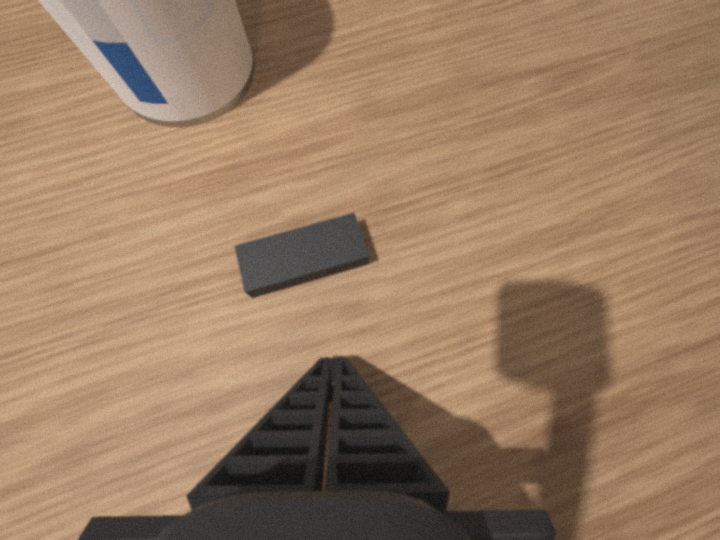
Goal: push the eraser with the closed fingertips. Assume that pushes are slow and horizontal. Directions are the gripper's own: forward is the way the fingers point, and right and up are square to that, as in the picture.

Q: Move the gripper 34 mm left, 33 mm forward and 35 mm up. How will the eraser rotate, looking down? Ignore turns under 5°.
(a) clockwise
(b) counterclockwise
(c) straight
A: a

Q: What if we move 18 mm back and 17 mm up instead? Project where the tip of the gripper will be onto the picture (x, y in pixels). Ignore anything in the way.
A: [329, 363]

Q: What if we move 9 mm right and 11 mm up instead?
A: [354, 344]

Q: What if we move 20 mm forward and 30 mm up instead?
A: [333, 276]
